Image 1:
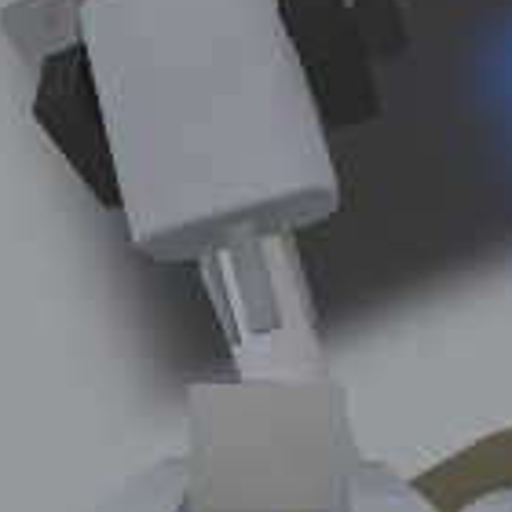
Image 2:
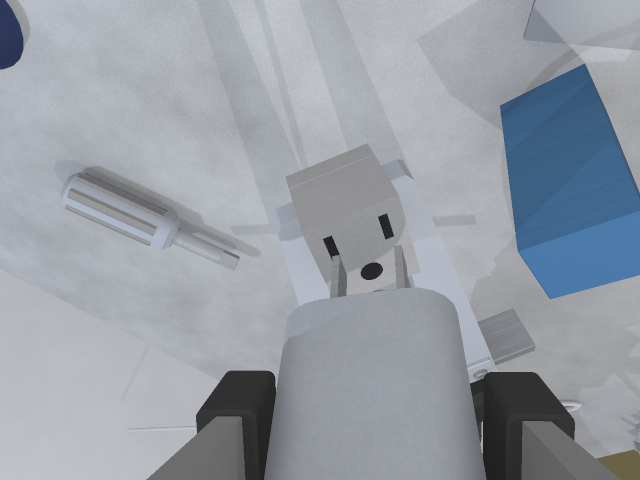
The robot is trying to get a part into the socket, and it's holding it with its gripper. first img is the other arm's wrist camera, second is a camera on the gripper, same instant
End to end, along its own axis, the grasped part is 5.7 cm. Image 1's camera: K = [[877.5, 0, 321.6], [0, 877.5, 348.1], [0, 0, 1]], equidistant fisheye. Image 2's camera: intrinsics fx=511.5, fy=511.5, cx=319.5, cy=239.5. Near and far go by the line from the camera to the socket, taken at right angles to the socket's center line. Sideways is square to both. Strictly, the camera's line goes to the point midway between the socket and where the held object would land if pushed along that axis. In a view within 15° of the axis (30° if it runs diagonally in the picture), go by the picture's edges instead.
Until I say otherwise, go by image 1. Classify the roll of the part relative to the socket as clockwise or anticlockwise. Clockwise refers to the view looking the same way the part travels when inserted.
clockwise
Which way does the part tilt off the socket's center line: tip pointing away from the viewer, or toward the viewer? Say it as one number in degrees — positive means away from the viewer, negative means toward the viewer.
-1
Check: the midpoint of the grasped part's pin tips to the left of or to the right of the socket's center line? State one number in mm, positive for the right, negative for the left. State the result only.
-0.1
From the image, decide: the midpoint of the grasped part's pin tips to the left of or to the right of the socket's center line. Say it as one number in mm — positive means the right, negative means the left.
-0.1
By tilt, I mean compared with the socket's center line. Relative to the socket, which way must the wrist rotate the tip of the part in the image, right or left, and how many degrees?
Left, 16 degrees
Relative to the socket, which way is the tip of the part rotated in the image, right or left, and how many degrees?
Right, 16 degrees
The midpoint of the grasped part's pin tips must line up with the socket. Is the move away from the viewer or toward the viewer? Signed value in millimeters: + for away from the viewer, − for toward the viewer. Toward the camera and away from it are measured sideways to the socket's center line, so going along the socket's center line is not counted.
0.2
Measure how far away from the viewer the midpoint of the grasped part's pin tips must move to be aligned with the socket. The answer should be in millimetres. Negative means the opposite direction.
0.2
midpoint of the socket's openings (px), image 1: [271, 383]
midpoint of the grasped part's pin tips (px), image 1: [271, 332]
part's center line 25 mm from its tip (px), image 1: [228, 177]
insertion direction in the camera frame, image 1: [0.00, 1.00, -0.03]
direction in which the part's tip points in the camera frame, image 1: [0.27, 0.96, -0.04]
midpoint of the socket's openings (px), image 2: [365, 253]
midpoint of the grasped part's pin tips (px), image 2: [374, 276]
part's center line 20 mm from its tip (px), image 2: [376, 355]
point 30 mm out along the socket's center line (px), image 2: [410, 357]
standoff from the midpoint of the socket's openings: 7.7 mm
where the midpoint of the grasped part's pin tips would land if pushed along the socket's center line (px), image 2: [365, 254]
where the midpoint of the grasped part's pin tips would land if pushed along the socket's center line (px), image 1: [270, 383]
